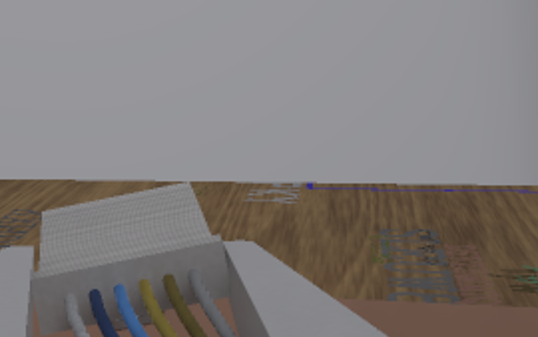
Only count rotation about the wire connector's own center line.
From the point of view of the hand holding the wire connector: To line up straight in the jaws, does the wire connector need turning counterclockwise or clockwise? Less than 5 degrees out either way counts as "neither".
clockwise
